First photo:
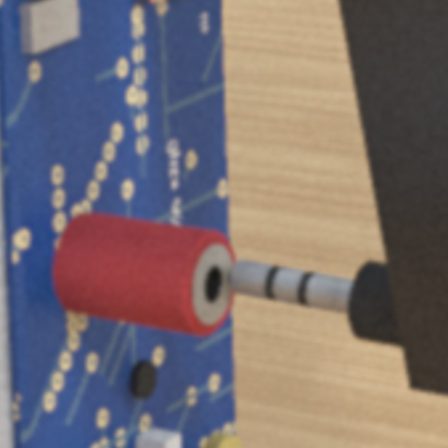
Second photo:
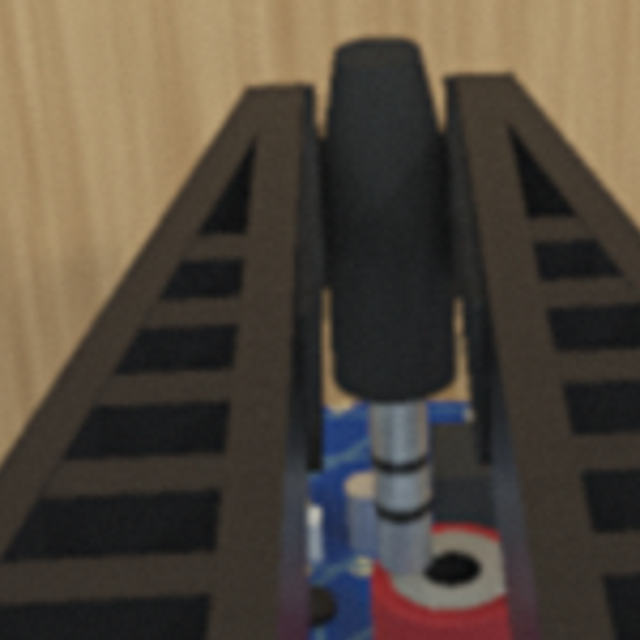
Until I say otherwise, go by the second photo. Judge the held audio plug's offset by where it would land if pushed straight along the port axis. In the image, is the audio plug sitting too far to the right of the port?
No
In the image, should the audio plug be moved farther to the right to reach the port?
Yes
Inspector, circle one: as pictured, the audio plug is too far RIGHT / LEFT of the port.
Left
